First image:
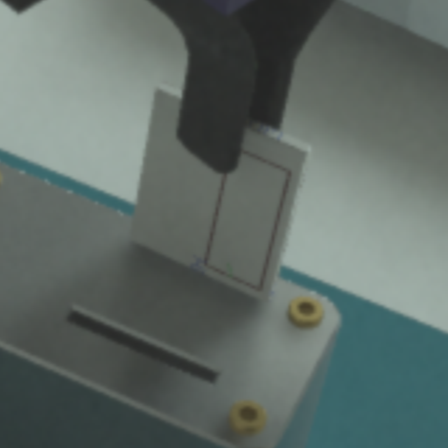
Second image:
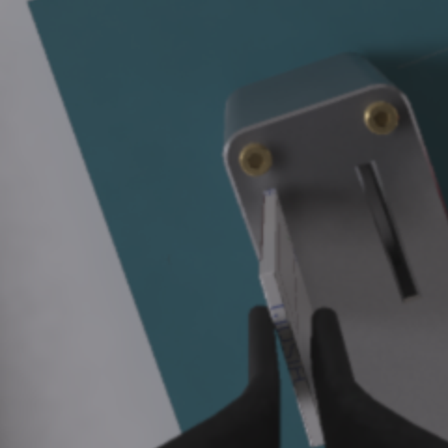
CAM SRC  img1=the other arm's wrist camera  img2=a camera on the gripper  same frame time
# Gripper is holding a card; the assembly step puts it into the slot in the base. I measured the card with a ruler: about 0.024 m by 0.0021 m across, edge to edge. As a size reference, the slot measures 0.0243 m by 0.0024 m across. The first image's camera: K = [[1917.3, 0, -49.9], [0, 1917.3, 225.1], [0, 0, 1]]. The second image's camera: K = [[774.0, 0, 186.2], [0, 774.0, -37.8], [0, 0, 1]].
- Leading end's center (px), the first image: (200, 267)
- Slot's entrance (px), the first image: (141, 343)
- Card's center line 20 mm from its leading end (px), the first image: (220, 175)
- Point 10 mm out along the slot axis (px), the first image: (148, 302)
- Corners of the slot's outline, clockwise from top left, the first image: (72, 306), (218, 370), (212, 381), (65, 317)
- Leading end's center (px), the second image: (289, 255)
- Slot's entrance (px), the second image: (388, 232)
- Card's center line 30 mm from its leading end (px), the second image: (292, 351)
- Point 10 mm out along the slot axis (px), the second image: (401, 256)
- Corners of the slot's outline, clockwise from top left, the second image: (358, 168), (372, 163), (418, 296), (405, 300)
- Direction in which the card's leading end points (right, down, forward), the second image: [0.12, -0.06, 0.99]
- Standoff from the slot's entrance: 1 mm
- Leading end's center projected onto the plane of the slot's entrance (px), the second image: (288, 253)
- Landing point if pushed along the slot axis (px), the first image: (199, 271)
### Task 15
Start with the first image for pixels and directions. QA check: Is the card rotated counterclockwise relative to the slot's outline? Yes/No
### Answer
No
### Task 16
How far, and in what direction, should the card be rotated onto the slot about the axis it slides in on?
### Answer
3 degrees counterclockwise
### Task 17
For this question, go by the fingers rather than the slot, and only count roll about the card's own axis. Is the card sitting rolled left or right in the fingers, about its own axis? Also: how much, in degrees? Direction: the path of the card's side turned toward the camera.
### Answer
Right, 17 degrees
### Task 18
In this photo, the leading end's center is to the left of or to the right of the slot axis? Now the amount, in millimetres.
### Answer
Right, 7 mm
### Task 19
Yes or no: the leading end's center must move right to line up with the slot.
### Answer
No
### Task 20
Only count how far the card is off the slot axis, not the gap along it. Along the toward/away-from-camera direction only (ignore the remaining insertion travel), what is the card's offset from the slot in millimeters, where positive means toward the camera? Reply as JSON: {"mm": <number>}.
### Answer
{"mm": -16}
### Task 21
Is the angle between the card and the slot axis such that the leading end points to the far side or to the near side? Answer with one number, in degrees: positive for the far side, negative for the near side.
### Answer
-3
